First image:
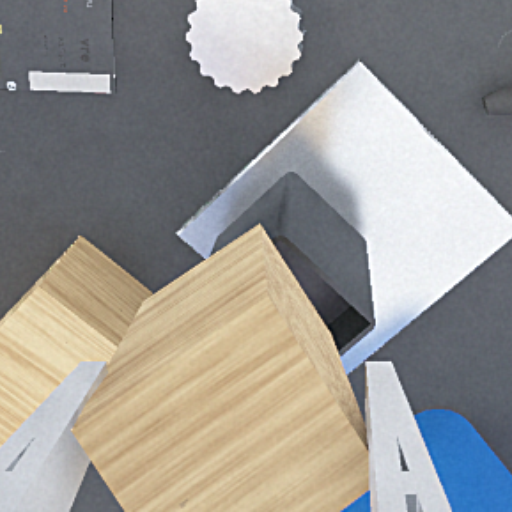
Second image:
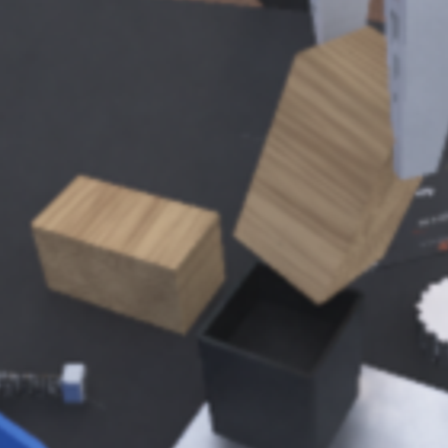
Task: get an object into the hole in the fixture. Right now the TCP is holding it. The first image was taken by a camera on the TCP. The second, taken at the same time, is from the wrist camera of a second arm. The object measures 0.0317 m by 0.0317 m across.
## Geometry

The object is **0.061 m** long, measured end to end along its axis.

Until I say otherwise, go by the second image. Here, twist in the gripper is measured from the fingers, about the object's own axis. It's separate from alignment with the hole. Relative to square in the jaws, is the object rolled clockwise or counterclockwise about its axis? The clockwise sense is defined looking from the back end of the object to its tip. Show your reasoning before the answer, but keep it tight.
Across its tip, its midline runs from [269, 213] to [352, 279]
Square in the fingers, that would run from [293, 208] to [328, 287]
So it's rolled about 33° counterclockwise
Final answer: Counterclockwise

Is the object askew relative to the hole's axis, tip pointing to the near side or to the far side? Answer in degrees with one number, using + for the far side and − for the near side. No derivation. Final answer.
2

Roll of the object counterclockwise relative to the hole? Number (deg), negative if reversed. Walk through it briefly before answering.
Across its tip, its midline runs from [269, 213] to [352, 279]
Matched to the hole, that would run from [262, 219] to [358, 273]
So it's rolled about 13° clockwise
Final answer: -13

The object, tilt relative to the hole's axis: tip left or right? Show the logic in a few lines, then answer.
Tip at [310, 246]
50 mm back along its center line: [368, 107]
If it were straight, that would be at [307, 96]
The difference has a component of 61.0 px right
At about 3.97 px/mm, that's 61.0 / 3.97 = 15.4 mm
Its back end leans asin(15.4 / 50) = 18° that way, so its tip points left
Final answer: Left

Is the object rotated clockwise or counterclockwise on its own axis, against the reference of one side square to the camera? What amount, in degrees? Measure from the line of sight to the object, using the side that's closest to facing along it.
23° clockwise

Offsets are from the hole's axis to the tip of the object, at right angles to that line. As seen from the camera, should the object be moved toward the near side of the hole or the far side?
near

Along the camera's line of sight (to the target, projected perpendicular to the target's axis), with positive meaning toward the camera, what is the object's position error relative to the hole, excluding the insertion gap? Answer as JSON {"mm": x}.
{"mm": -11.7}
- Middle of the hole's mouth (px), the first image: [280, 322]
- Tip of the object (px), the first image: [239, 317]
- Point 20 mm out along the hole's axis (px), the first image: [273, 374]
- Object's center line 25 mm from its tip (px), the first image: [237, 357]
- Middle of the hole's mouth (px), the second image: [282, 314]
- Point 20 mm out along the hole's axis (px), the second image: [279, 262]
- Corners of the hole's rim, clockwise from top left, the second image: [257, 261], [360, 294], [310, 374], [201, 335]
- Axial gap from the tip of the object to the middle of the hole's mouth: 15.5 mm
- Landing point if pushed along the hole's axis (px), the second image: [310, 285]
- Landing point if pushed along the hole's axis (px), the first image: [247, 282]
